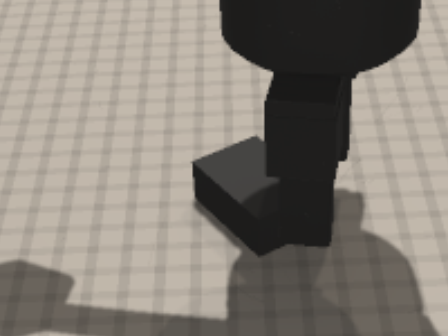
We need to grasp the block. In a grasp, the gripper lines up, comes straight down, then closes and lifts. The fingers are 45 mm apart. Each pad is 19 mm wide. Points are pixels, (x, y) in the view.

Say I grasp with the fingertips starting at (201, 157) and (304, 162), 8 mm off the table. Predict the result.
It slips out as the fingers close.
